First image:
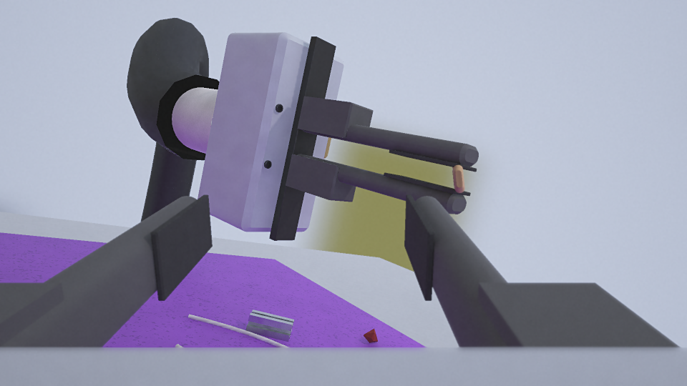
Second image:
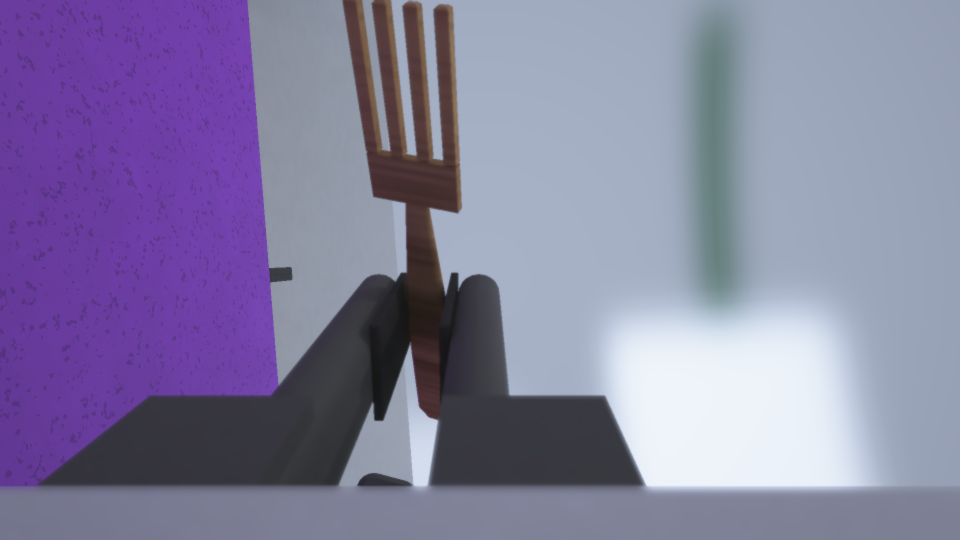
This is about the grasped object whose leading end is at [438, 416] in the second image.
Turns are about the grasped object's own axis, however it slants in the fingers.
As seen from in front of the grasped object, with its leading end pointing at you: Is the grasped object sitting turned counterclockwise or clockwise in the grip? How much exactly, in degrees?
19.6 degrees counterclockwise
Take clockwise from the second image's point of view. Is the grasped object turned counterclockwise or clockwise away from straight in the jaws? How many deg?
19.6 degrees clockwise
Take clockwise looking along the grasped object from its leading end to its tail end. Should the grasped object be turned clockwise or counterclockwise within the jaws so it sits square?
clockwise
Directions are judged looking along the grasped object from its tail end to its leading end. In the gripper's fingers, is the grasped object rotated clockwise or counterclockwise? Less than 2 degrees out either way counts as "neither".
clockwise
